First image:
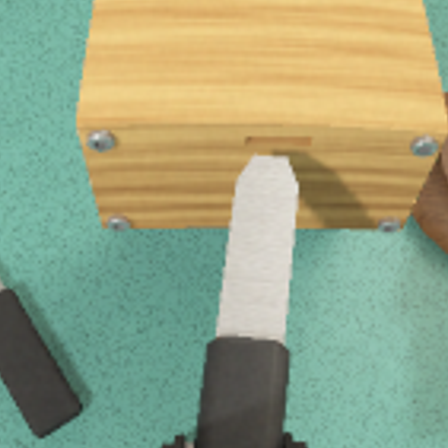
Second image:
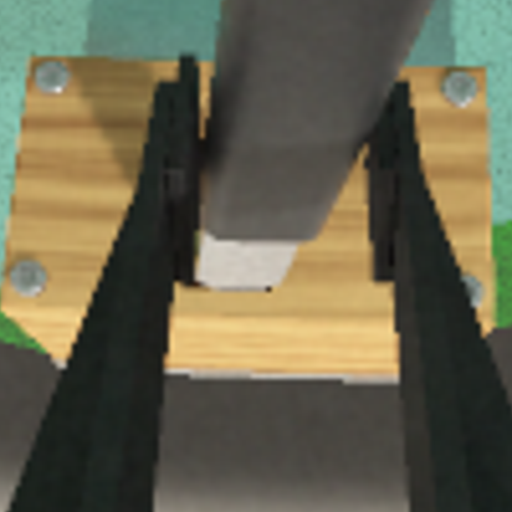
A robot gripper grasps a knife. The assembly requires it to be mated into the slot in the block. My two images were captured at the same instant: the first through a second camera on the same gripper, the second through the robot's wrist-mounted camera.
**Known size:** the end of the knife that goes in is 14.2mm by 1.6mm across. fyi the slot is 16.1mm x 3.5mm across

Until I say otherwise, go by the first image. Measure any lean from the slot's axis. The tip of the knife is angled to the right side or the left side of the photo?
It is angled to the right side.

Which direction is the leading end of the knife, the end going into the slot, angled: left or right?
right

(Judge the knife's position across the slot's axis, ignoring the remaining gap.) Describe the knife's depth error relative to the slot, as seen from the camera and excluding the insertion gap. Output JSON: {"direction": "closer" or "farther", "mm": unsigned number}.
{"direction": "closer", "mm": 3.0}

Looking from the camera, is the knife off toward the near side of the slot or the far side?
Near side

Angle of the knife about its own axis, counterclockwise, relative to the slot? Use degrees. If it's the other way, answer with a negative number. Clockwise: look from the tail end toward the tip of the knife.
2

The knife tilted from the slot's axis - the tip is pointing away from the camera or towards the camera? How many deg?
away, 1 degree
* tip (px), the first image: (270, 157)
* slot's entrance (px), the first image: (278, 140)
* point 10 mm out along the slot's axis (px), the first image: (280, 174)
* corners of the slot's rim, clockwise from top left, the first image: (245, 135), (312, 137), (310, 145), (245, 144)
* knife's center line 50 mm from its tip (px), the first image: (248, 356)
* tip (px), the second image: (236, 287)
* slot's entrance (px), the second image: (226, 281)
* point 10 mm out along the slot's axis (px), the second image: (222, 267)
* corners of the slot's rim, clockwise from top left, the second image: (182, 270), (270, 273), (270, 292), (181, 289)
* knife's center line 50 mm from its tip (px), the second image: (262, 201)
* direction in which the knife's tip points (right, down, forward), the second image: [-0.13, 0.48, 0.87]
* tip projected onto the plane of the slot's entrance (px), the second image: (238, 296)
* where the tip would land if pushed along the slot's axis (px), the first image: (269, 133)
